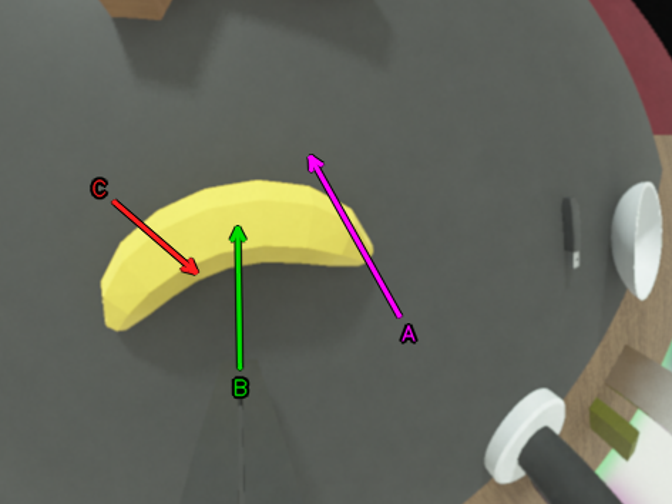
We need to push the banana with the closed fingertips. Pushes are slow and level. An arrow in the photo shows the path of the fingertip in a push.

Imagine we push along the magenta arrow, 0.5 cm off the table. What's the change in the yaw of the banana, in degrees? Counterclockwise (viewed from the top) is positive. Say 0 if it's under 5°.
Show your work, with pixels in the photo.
The push goes from (399, 315) to (310, 157).
In the photo, it goes mostly up.
The center of mass is at (221, 244).
The push's line passes right of the center of mass.
Pushing up, right of the center of mass, turns it counterclockwise.
Answer: 36
